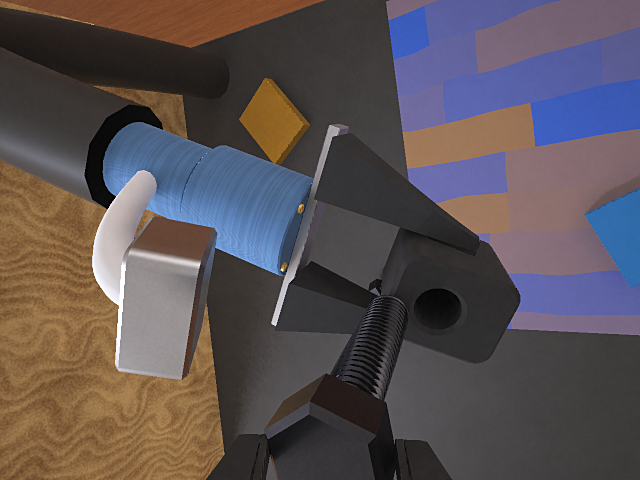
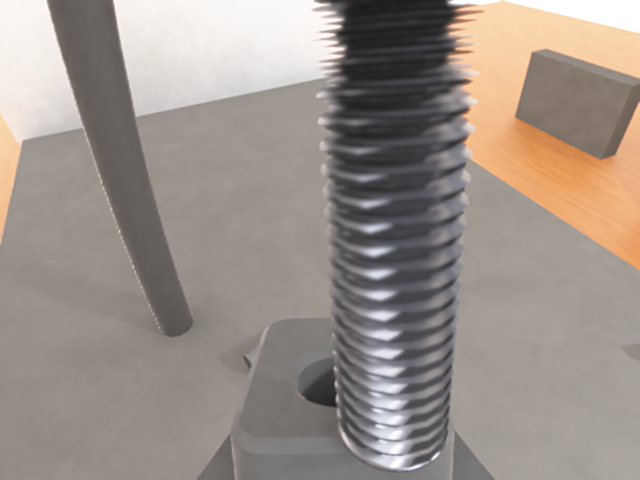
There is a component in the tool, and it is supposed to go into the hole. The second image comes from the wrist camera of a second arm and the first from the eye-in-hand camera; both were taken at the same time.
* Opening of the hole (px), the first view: [438, 311]
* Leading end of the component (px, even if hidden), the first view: [388, 313]
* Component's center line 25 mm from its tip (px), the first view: [377, 339]
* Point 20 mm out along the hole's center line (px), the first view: [442, 335]
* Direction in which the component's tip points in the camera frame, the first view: [0.32, -0.25, 0.91]
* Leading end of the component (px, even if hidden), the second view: [392, 426]
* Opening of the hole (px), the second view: [342, 372]
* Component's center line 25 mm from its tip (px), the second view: [392, 312]
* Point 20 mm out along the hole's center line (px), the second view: [340, 292]
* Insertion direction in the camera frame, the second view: [0.04, 0.97, 0.25]
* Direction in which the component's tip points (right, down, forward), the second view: [0.07, 0.91, 0.42]
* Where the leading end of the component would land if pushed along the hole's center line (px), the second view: [392, 434]
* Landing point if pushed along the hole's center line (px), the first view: [388, 312]
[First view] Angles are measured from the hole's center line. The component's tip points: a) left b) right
b
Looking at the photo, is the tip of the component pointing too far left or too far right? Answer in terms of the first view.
It's pointing too far right.
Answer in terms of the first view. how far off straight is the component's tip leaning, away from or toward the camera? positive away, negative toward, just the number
+5.5°
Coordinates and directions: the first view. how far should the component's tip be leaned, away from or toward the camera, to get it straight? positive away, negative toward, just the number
-5.5°
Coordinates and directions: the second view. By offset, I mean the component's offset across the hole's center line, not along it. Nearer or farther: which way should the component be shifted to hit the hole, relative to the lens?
Farther
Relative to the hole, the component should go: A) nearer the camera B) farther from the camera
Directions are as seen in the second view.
B
